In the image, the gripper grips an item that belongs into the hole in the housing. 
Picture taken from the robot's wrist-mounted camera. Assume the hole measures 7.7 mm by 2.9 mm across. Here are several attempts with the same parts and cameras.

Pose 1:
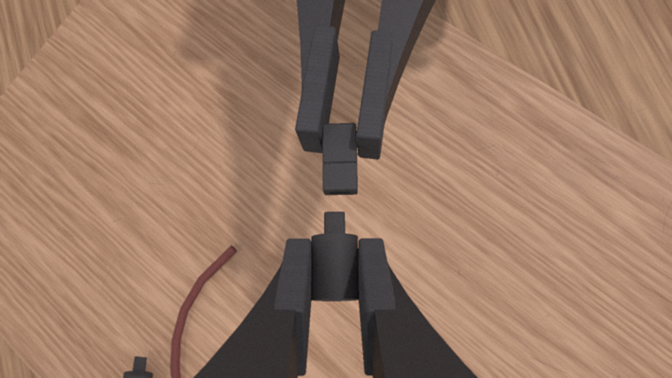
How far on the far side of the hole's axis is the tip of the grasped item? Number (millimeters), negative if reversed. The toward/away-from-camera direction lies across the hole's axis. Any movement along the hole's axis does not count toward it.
0.0
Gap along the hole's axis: 6.6 mm

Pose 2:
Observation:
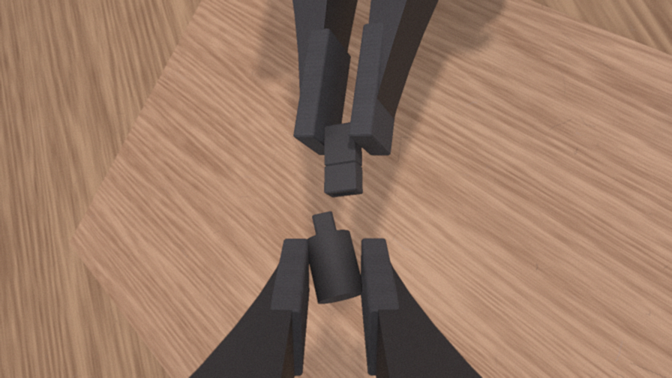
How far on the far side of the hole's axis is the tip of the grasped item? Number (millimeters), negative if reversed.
2.8
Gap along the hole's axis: 6.1 mm
